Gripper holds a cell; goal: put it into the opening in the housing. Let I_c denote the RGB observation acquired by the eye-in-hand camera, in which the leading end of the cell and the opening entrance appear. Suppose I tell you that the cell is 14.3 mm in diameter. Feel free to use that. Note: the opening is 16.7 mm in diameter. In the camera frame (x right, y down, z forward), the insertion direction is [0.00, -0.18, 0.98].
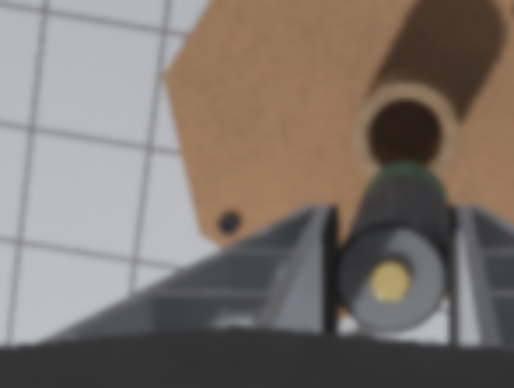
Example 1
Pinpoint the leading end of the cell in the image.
(405, 204)
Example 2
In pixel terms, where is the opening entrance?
(406, 135)
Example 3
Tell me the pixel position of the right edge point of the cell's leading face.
(448, 204)
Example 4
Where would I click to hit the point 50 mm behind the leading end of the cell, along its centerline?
(390, 279)
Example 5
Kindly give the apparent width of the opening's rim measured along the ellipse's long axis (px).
75 px
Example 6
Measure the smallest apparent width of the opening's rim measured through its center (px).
74 px
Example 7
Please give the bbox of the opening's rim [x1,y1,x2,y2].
[368, 98, 443, 172]
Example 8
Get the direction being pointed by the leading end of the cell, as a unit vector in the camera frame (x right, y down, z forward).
[0.02, -0.15, 0.99]
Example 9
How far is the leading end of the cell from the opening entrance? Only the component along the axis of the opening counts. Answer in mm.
Can't tell exactly from nearly end-on: about 58 to 86 mm. A side view would help.
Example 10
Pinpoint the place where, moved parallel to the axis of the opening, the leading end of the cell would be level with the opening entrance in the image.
(410, 138)
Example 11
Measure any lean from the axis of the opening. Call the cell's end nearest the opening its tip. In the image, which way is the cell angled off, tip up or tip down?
Tip down
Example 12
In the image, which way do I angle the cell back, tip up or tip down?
Tip up
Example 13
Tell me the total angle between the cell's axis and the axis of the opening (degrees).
2.1 degrees
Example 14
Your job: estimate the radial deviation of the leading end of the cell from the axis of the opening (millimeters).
1 mm
